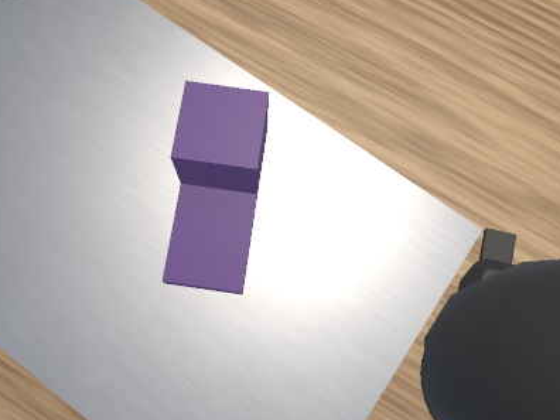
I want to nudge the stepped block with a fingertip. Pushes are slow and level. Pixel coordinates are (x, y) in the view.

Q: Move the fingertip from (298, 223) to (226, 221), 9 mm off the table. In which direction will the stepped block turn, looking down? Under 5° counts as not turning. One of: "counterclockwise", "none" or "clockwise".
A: clockwise
